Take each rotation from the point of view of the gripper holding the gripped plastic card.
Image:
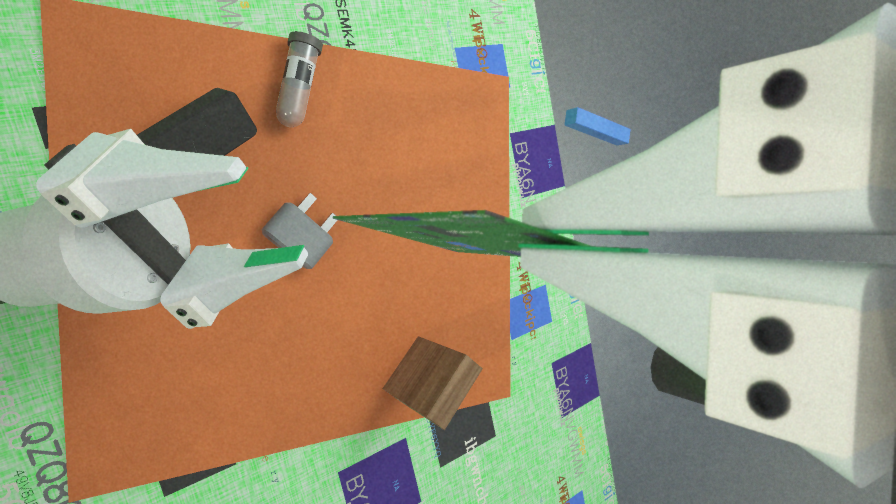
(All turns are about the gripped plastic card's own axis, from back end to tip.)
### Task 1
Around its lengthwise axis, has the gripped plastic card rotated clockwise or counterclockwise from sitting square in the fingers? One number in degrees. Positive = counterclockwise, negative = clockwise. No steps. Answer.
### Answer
-12.0
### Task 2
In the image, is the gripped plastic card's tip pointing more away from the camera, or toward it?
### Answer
away
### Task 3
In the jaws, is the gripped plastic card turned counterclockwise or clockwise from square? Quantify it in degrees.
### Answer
clockwise, 12.0 degrees
